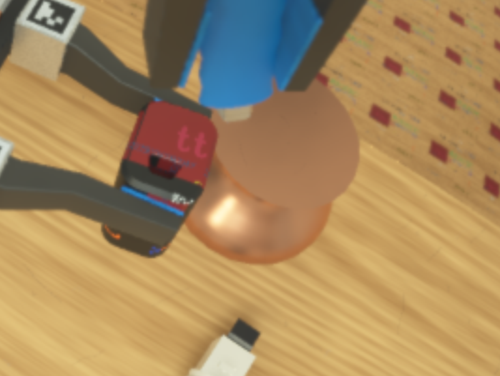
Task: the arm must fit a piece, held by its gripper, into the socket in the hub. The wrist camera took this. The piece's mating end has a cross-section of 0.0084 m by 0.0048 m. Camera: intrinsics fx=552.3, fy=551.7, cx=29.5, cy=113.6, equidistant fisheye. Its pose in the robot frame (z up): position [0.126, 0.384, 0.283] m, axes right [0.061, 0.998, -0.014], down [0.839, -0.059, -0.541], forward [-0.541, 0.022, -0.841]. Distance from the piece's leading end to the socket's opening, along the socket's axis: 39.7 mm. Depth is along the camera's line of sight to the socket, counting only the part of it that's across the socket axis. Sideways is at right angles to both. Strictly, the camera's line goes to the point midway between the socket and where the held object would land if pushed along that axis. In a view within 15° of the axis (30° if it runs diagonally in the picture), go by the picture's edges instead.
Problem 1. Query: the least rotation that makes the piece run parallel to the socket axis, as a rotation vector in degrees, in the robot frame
[-15, 2, 0]
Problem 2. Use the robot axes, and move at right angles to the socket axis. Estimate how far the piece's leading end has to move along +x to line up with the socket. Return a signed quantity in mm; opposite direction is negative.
-10
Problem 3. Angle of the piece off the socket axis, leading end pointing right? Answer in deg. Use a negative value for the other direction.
+13.4
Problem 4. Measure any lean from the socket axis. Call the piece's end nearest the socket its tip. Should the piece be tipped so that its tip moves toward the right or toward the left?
Its tip should move toward the left.
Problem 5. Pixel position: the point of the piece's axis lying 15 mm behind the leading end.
(238, 65)
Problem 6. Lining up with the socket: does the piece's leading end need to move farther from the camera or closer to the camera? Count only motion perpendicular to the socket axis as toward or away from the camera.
Farther
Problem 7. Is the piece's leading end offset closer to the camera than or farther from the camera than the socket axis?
Closer
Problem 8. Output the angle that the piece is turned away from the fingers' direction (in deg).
14.8
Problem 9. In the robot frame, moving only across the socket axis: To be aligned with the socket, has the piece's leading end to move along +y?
No
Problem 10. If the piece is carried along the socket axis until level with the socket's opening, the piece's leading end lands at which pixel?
(186, 200)
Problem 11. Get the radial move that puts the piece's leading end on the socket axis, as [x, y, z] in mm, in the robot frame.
[-10.3, -4.3, -0.2]
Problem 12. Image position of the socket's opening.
(163, 166)
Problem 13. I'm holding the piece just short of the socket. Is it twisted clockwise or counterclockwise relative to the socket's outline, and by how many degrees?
Counterclockwise, 22.7 degrees.
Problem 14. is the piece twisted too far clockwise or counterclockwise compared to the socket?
counterclockwise
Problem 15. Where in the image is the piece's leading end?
(234, 113)
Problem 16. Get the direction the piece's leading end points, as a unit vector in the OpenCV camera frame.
[0.25, 0.57, 0.78]
